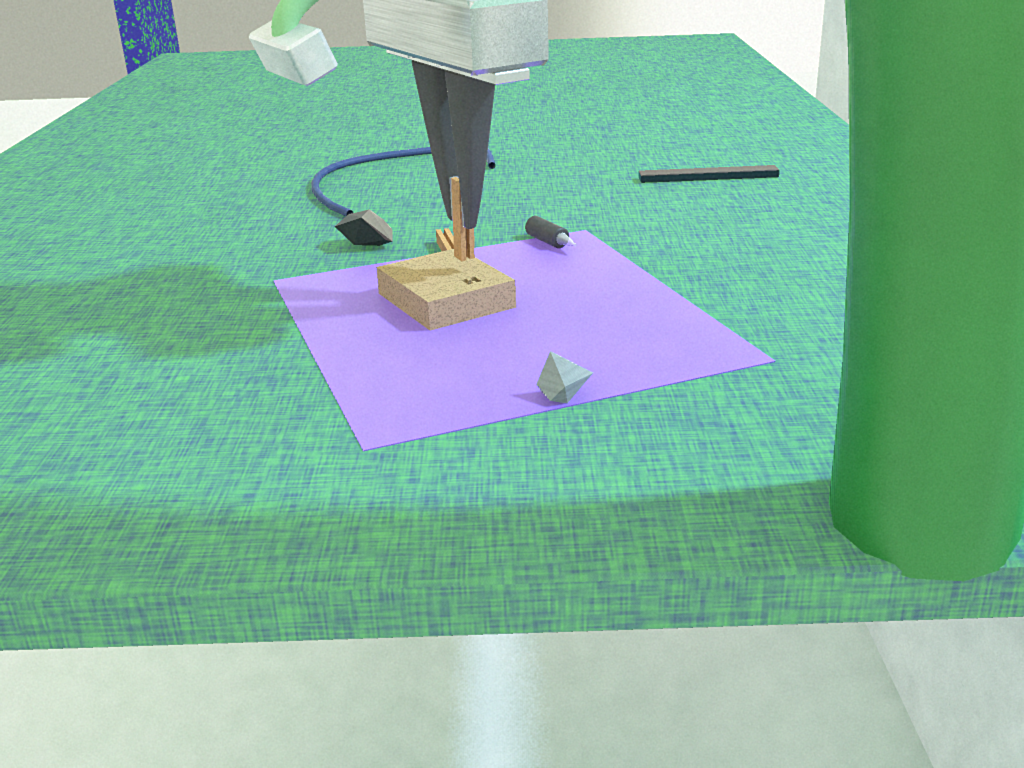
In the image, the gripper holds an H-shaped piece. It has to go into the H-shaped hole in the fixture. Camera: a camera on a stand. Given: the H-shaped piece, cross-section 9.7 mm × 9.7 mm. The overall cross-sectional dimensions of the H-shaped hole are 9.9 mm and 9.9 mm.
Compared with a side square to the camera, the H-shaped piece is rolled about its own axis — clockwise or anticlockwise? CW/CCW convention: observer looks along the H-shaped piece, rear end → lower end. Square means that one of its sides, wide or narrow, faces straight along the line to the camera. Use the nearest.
Anticlockwise
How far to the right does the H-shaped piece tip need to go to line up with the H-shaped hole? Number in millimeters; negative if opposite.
3.6
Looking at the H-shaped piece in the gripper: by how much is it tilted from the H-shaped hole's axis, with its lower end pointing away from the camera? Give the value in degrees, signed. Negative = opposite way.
4
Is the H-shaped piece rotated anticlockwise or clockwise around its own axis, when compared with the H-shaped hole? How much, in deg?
Can't tell exactly from this view: probably between 20° clockwise and 11° anticlockwise. I'd look again from closer, or from another side.
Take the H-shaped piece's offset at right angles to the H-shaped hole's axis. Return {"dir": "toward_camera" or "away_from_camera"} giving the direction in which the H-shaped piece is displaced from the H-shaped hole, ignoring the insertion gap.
{"dir": "away_from_camera"}
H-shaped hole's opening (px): [471, 280]
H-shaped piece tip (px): [464, 257]
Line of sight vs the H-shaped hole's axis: 69°
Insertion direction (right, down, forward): [0.03, 0.89, 0.45]
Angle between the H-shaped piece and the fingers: 4°
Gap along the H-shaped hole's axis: 9.7 mm
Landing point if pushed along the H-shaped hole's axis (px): [465, 271]
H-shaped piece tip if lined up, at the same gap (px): [470, 265]
